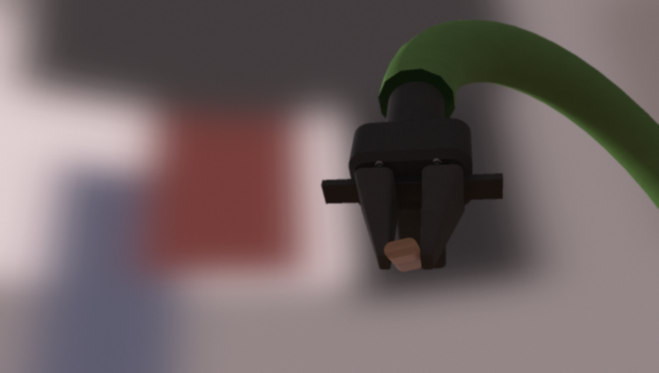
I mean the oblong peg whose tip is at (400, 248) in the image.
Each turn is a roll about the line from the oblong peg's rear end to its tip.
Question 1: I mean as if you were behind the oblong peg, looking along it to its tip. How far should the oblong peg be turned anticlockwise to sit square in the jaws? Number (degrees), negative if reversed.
13
